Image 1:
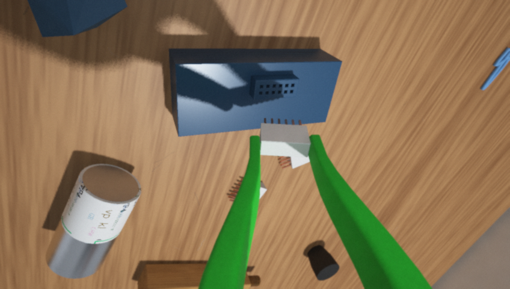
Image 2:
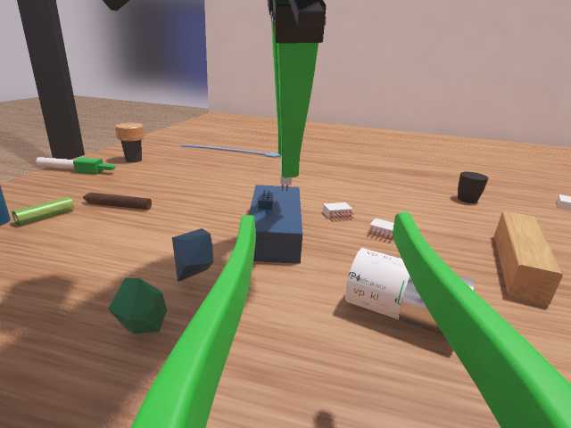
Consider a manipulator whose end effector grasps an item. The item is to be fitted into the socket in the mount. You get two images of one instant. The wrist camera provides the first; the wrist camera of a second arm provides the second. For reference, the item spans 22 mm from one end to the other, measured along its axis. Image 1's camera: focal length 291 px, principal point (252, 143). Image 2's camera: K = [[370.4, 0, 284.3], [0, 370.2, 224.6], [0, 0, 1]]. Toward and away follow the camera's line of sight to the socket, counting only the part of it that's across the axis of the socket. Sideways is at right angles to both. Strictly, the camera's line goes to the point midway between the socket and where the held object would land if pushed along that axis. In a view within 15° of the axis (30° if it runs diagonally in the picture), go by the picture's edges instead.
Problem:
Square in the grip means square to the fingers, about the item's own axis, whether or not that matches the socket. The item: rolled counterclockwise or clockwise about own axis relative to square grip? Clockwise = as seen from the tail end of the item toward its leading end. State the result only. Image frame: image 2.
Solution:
Clockwise

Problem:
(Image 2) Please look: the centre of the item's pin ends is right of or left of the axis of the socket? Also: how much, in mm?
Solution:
Right, 14 mm

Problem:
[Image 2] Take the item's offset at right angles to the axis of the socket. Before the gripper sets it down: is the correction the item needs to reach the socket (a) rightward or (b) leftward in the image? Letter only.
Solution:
b

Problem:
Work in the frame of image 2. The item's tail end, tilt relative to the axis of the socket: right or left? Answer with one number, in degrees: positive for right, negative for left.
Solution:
3.6

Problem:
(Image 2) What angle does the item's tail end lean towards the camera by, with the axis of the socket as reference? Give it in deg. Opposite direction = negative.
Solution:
21.1

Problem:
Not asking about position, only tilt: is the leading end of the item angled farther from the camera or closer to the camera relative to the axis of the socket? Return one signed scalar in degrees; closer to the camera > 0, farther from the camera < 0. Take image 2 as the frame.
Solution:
-21.1

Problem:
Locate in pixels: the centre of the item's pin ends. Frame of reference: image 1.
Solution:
(281, 122)

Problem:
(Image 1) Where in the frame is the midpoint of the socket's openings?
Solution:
(277, 89)

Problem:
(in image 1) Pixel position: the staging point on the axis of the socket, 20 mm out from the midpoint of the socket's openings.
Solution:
(294, 107)

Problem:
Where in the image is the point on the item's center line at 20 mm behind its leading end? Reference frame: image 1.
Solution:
(284, 146)

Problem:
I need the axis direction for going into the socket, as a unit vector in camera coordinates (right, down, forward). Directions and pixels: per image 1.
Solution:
[-0.35, -0.55, 0.76]

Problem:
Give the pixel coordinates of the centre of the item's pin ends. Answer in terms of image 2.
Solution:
(284, 182)

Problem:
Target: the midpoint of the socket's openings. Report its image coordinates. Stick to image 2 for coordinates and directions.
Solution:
(266, 194)

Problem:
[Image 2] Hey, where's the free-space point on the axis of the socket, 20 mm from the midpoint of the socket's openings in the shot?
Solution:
(266, 169)

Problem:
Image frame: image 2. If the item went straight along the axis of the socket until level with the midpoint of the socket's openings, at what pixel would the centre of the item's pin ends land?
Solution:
(283, 195)

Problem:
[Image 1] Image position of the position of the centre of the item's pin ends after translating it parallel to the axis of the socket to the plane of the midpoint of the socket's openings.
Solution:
(273, 112)
